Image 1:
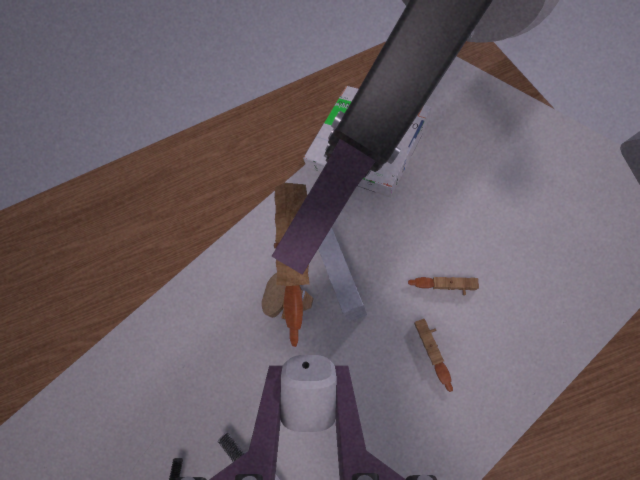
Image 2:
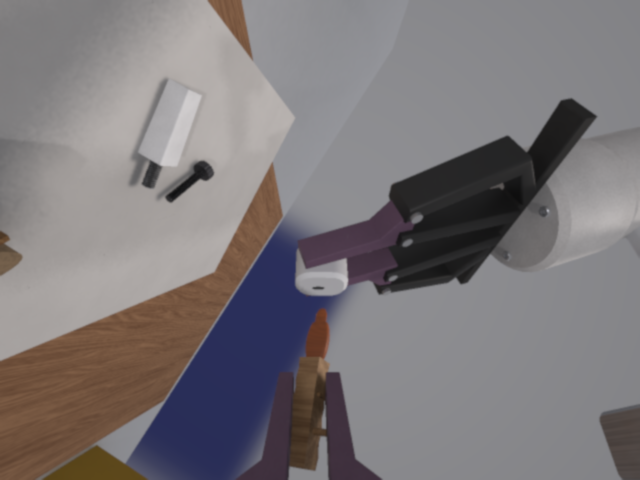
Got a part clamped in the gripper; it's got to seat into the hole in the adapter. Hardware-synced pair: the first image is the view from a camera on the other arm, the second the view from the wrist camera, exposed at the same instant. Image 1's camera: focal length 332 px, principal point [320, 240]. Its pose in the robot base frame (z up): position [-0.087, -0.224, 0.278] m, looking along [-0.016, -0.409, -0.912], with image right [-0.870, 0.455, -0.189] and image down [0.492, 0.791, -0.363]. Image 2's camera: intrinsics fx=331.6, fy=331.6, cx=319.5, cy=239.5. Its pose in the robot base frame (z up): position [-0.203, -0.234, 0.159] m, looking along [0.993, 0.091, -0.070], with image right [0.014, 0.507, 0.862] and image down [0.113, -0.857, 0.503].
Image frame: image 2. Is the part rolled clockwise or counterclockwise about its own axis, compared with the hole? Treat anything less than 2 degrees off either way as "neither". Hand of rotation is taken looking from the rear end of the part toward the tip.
counterclockwise
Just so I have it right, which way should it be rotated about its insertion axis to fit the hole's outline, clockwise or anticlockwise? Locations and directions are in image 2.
Clockwise
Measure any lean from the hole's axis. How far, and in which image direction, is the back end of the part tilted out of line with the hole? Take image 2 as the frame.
8.6° to the left
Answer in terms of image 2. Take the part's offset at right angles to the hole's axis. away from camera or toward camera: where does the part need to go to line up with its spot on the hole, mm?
toward camera, 4.0 mm
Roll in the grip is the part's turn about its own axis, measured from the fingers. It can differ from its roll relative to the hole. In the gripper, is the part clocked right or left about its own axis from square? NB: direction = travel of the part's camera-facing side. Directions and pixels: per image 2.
left
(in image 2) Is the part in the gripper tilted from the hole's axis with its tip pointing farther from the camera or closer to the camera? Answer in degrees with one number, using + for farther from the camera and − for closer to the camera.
-2.0
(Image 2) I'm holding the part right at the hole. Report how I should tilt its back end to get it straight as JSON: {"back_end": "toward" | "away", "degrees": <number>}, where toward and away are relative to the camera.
{"back_end": "toward", "degrees": 2.0}
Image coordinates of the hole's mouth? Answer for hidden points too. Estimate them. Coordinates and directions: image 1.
[305, 365]
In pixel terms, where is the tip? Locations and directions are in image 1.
[294, 345]
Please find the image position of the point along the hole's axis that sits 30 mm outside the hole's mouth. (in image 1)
[306, 280]
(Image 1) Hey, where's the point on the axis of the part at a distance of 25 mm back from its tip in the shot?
[292, 271]
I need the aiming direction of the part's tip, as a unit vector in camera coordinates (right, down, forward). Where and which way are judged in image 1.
[0.03, 1.00, -0.05]
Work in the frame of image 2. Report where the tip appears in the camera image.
[322, 309]
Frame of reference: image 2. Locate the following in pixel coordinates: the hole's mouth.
[318, 288]
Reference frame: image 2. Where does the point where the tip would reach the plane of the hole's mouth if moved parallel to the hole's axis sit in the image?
[322, 292]
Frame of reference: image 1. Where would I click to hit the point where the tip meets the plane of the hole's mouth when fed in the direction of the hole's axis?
[294, 367]
